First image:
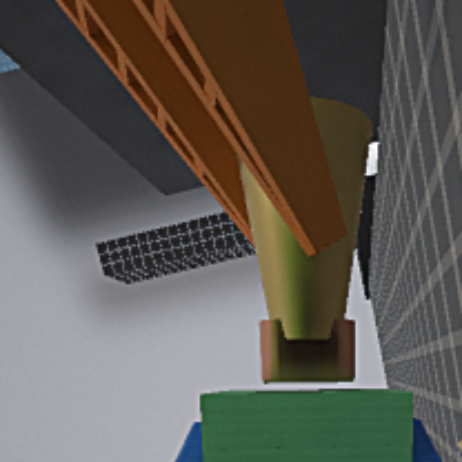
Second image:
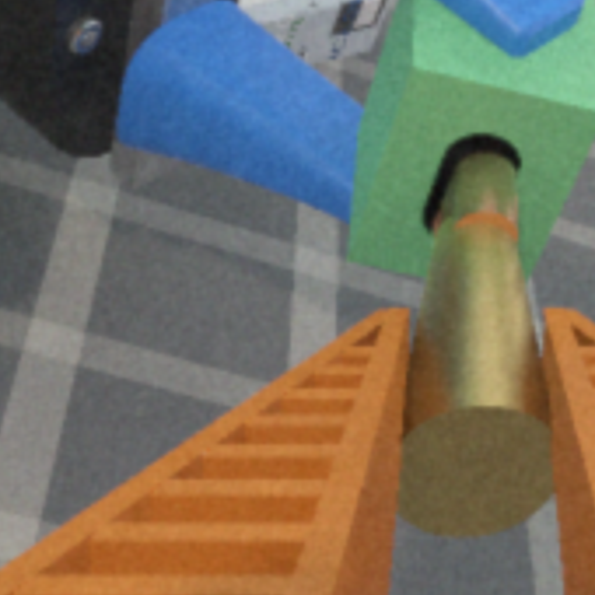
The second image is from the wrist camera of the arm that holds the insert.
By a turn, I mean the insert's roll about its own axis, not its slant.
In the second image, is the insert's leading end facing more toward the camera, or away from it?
away

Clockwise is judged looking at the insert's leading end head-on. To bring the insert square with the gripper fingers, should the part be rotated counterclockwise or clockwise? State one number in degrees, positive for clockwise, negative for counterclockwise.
17
